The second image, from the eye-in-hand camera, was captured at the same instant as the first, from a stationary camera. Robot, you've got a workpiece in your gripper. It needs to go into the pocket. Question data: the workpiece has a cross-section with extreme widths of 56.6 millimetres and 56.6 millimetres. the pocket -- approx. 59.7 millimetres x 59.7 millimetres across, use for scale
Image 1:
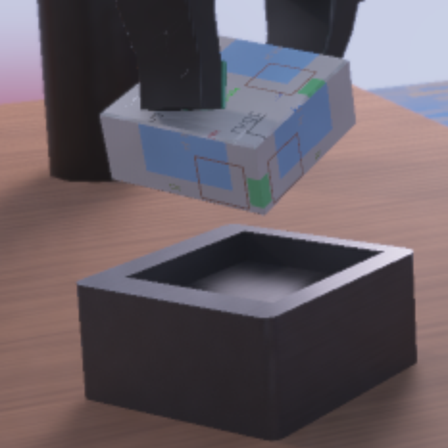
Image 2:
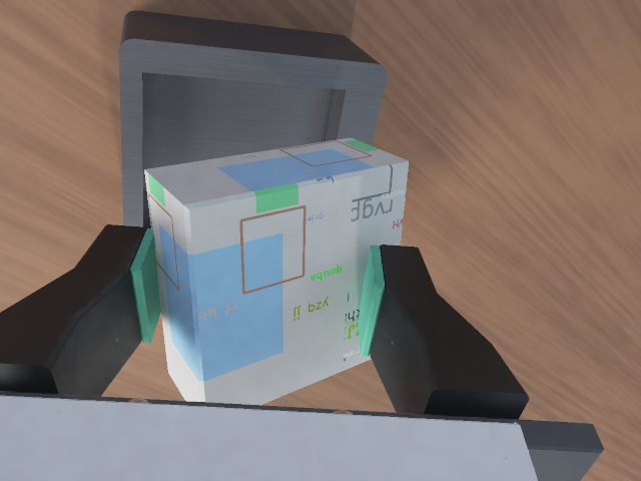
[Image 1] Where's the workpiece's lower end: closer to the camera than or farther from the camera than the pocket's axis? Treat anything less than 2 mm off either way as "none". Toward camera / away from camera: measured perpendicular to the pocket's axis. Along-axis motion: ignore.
Farther
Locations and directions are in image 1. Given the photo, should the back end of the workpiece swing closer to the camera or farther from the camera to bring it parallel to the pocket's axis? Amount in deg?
Farther, 18.9°
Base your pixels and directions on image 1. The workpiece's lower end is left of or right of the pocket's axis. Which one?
Left
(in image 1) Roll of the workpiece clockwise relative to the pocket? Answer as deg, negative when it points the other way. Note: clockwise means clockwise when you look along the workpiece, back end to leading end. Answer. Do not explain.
-4.9
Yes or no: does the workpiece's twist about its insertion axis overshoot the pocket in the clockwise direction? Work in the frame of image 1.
No
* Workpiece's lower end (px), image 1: (236, 152)
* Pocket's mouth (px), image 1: (257, 264)
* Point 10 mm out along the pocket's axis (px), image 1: (255, 234)
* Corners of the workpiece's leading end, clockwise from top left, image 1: (116, 180), (212, 97), (353, 126), (264, 215)
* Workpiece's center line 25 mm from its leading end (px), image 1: (226, 85)
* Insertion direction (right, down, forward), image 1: [0.03, 0.98, 0.18]
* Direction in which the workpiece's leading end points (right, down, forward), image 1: [0.06, 0.87, 0.49]
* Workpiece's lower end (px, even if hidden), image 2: (259, 252)
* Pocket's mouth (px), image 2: (241, 174)
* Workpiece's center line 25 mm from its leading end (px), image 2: (308, 294)
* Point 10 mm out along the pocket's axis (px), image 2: (245, 188)
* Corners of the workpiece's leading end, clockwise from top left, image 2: (147, 171), (346, 140), (338, 309), (170, 367)
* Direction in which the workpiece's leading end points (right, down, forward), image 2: [-0.55, -0.38, 0.74]
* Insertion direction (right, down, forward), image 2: [-0.26, -0.54, 0.80]
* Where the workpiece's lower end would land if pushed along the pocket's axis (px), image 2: (240, 189)
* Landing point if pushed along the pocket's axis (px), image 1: (243, 262)
